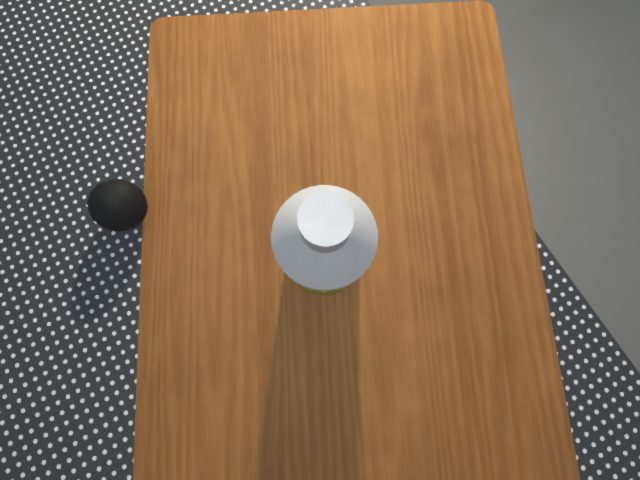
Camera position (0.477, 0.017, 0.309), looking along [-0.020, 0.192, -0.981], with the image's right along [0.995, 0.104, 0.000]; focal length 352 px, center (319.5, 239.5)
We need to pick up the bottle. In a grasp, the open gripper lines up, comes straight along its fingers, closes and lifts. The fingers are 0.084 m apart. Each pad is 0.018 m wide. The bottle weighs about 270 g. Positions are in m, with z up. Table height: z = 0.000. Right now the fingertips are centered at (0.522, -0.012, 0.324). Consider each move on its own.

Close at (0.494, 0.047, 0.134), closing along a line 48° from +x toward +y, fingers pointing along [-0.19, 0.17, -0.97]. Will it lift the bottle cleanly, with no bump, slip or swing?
No.

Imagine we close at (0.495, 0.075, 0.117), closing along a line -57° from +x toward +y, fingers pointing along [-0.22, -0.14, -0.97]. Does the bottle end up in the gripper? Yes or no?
No
